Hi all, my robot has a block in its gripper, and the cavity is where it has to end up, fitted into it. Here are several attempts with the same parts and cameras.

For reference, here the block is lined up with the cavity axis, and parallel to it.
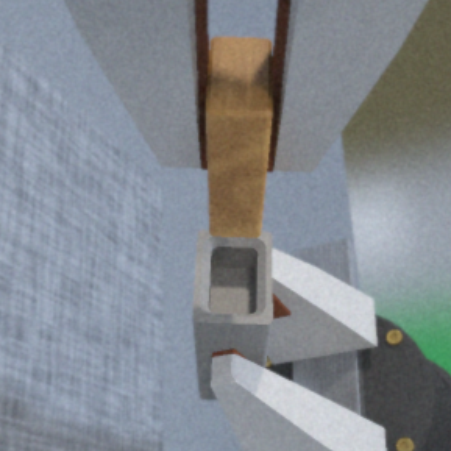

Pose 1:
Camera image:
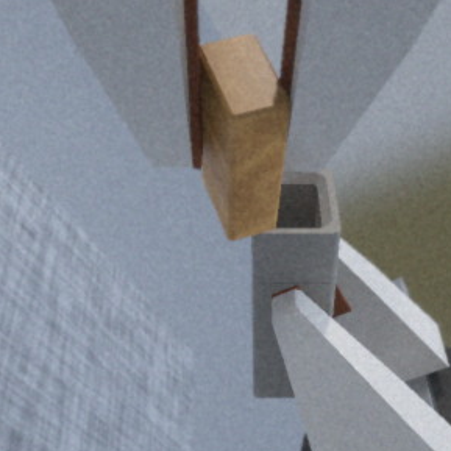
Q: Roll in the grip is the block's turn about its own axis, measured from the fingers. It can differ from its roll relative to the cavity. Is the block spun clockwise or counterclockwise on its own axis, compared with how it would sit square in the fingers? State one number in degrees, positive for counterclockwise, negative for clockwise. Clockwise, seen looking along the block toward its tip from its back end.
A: 21
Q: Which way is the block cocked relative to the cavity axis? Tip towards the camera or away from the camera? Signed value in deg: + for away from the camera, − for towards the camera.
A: 20
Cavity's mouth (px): (294, 198)
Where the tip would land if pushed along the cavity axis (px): (239, 229)
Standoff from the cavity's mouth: 5.6 mm

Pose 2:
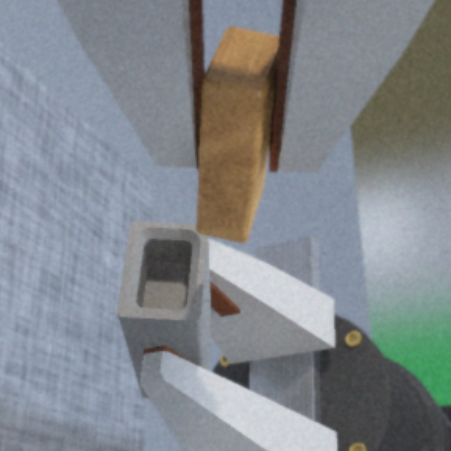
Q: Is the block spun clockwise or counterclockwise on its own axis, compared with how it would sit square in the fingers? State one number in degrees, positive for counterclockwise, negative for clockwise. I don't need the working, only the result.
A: -12
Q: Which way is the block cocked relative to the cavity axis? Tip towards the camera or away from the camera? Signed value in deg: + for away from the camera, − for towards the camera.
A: -9
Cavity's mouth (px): (164, 268)
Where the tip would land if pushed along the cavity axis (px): (229, 270)
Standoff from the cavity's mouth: 20.7 mm

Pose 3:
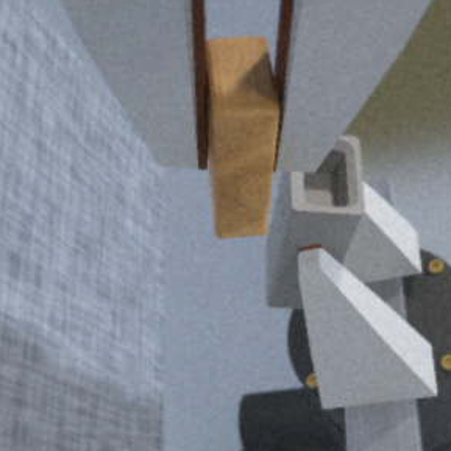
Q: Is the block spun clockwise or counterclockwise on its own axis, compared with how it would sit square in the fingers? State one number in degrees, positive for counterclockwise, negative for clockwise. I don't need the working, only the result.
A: 8
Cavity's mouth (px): (326, 171)
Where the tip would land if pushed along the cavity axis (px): (228, 264)
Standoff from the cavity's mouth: 21.2 mm

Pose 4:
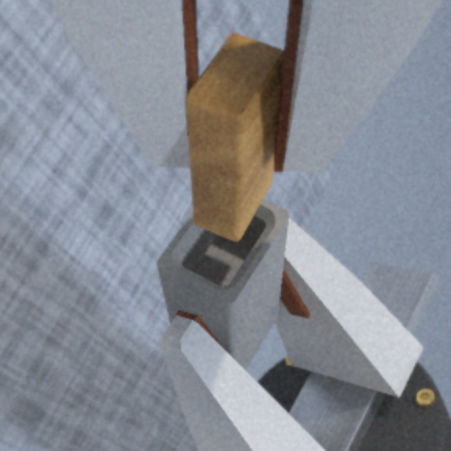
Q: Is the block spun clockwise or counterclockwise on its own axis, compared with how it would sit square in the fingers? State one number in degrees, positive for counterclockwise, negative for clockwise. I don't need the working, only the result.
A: -24
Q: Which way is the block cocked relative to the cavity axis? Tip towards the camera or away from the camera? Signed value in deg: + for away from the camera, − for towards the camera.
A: -2
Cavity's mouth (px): (224, 238)
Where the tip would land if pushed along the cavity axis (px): (233, 224)
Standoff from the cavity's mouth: 7.2 mm

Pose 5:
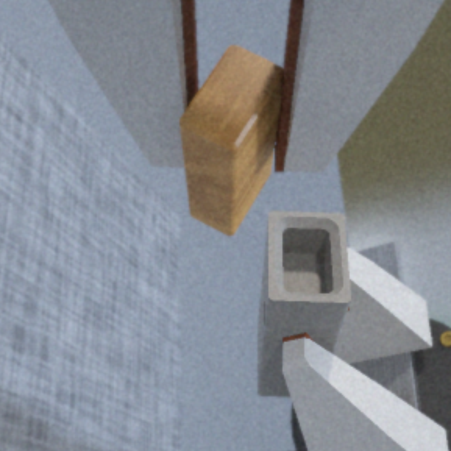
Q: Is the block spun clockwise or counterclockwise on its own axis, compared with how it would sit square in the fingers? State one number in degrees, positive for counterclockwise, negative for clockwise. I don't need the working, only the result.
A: -27
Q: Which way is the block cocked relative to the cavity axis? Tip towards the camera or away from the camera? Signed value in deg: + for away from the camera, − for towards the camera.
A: 14
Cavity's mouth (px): (308, 254)
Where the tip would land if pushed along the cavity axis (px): (229, 257)
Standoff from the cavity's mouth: 19.5 mm

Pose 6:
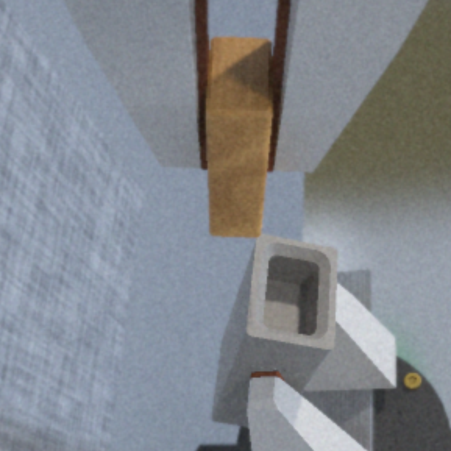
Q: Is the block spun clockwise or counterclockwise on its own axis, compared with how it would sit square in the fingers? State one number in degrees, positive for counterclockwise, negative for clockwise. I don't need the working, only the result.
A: 0
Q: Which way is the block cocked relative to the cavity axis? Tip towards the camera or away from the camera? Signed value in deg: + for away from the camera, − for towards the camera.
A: 4
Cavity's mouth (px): (294, 289)
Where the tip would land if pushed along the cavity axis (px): (226, 239)
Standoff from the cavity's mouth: 11.3 mm

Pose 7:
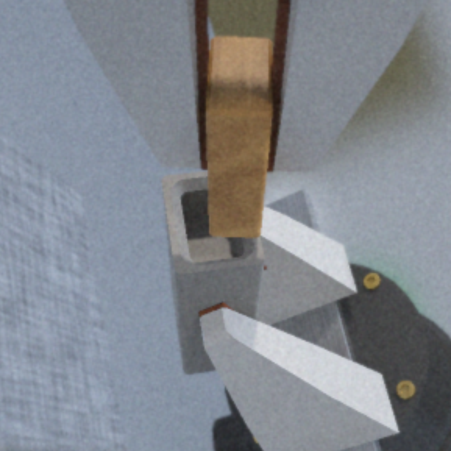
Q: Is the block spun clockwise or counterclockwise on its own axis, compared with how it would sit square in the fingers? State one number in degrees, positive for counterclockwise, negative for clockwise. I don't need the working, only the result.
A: 0
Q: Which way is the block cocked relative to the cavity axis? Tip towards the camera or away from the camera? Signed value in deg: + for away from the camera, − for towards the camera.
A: 1
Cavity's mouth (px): (211, 218)
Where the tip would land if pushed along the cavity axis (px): (234, 224)
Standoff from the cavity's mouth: 6.5 mm
